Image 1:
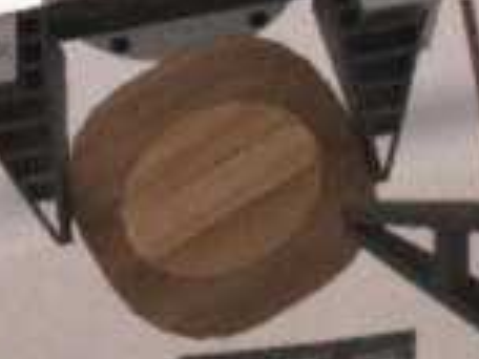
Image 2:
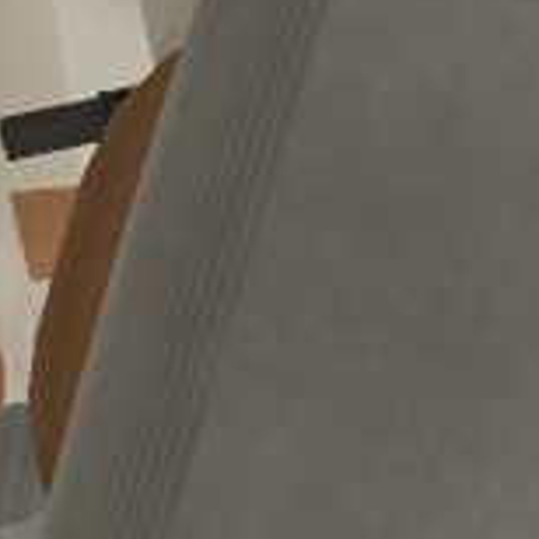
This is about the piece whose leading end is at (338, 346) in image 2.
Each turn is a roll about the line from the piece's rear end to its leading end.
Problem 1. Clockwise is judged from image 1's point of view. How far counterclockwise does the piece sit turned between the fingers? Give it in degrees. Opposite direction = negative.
20
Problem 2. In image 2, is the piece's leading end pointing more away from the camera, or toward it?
away
